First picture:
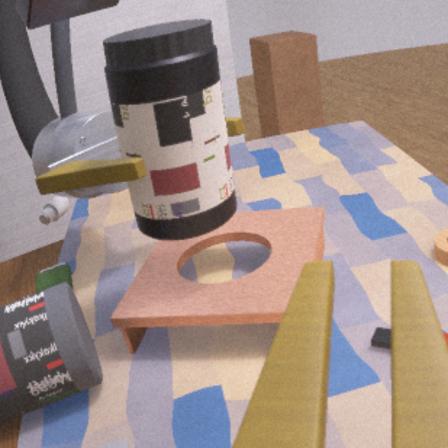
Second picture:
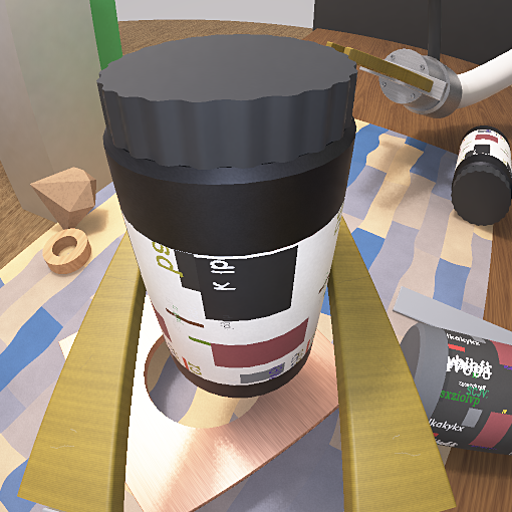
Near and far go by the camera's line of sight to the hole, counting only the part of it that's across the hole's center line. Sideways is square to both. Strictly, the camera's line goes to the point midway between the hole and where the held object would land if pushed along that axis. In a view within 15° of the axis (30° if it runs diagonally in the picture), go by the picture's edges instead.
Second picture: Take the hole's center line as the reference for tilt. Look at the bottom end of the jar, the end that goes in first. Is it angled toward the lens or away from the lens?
toward
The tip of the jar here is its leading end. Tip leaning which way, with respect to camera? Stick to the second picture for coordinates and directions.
Toward the camera.
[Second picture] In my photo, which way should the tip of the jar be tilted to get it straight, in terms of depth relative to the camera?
Away from the camera
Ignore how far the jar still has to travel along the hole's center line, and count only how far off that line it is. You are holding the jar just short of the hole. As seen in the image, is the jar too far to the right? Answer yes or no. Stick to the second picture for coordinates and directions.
Yes
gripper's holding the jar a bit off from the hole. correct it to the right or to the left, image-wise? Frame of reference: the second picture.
to the left
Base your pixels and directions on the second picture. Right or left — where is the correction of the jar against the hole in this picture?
Left
